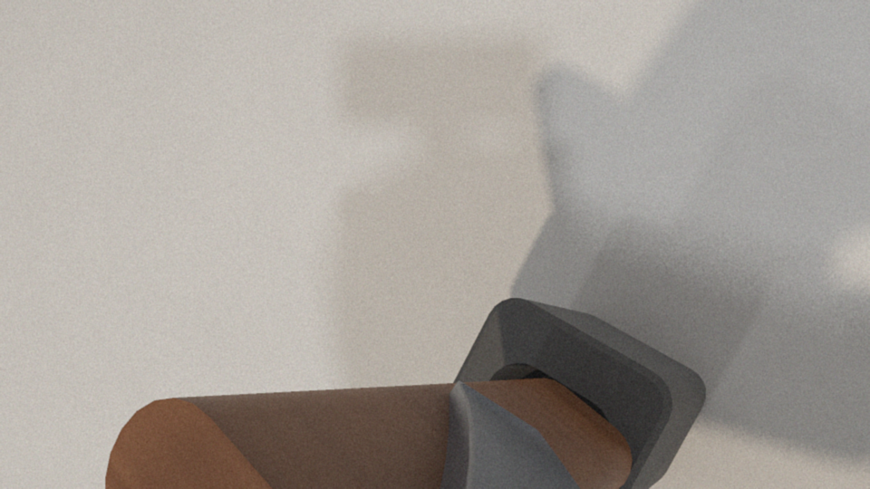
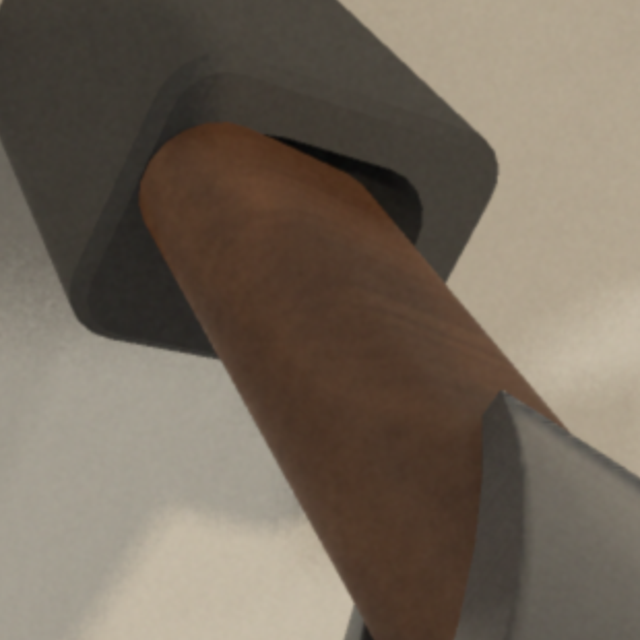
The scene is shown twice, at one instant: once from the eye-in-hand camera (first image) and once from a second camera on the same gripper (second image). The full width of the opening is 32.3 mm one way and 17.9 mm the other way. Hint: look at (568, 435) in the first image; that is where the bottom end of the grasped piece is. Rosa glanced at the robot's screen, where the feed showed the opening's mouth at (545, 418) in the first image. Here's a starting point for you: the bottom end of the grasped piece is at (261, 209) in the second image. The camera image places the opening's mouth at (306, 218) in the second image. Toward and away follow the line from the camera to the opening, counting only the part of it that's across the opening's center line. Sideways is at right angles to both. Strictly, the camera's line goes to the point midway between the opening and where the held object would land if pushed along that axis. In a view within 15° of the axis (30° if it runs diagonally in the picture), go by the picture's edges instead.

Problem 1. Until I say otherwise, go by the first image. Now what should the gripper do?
Twist the grasped piece 7.7° anticlockwise, as seen from its rear end. Move the grasped piece 4.9 mm toward the top of the picture and 4.6 mm further from the camera. Then push it straight in.
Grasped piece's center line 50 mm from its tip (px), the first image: (483, 461)
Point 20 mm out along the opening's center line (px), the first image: (515, 425)
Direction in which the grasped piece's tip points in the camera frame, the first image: [0.44, 0.14, 0.89]
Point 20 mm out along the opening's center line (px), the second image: (372, 307)
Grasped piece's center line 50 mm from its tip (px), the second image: (452, 483)
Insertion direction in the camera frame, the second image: [-0.44, -0.43, 0.79]
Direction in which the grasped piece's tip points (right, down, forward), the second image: [-0.44, -0.43, 0.79]
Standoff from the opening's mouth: 1.1 mm
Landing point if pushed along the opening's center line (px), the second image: (258, 204)
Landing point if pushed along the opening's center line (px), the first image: (570, 434)
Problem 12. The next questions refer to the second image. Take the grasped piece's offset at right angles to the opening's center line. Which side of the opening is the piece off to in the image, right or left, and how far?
Left, 3.6 mm
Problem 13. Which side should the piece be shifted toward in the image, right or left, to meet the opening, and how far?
Right, 3.6 mm
